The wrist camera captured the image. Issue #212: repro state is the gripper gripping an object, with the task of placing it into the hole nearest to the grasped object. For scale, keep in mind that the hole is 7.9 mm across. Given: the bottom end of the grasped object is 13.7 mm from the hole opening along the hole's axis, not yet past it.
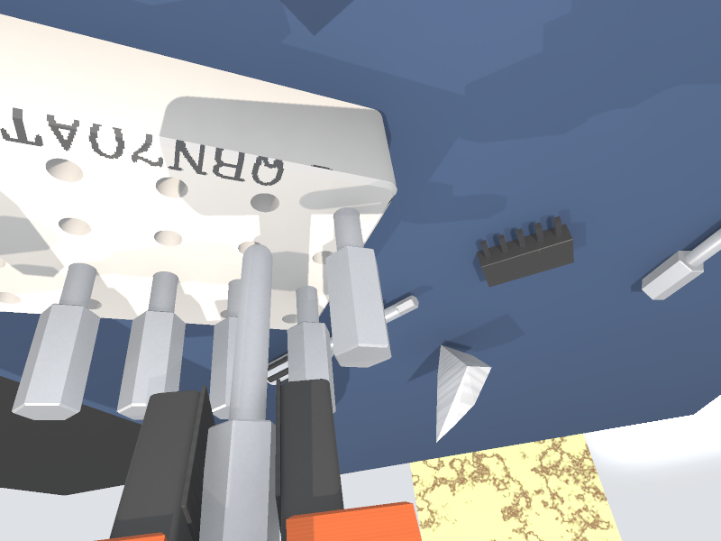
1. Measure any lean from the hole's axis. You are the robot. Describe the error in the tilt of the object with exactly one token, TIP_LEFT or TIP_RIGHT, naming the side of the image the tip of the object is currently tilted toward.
TIP_RIGHT
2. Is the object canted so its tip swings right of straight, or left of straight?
Right
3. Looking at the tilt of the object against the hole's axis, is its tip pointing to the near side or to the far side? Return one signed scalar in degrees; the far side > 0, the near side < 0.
-1
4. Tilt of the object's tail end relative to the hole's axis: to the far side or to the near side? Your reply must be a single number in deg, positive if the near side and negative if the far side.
-1
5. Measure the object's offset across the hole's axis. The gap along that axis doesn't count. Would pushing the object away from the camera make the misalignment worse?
Yes
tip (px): (258, 247)
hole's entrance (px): (265, 202)
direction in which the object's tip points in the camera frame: [-0.07, -0.84, 0.54]
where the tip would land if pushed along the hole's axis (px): (258, 207)
